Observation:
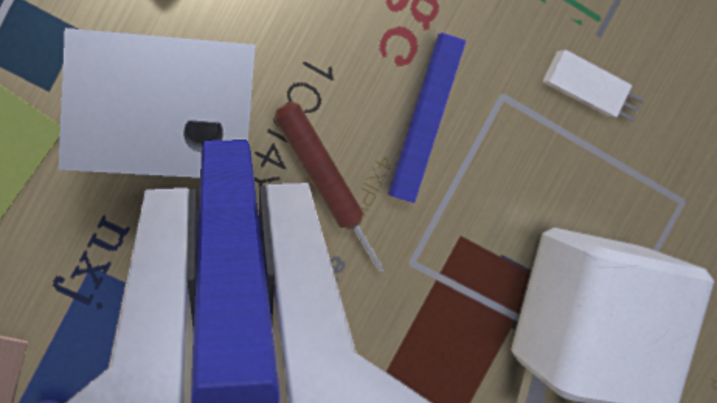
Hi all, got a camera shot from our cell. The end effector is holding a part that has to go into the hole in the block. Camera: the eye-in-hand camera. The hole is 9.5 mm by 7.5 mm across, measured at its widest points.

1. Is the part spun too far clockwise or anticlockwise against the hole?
anticlockwise
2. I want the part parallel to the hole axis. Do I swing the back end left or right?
right
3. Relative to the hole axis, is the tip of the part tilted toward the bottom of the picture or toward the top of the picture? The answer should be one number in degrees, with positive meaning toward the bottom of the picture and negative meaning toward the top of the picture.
-21
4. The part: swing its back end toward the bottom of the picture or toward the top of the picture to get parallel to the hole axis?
up
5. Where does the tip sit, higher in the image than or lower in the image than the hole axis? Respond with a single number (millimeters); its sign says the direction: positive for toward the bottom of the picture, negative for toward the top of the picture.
0.0
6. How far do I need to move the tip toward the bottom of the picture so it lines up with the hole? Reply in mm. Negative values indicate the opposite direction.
0.0
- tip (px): (226, 152)
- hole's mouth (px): (203, 133)
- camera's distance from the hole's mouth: 14.6 cm
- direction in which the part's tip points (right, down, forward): [-0.07, -0.45, 0.89]
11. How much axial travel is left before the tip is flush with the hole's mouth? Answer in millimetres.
Unclear when looking along the axis: roughly 36 to 51 mm. A look from the side would settle it.
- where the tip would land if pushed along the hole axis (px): (215, 133)
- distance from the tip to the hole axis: 2.9 mm
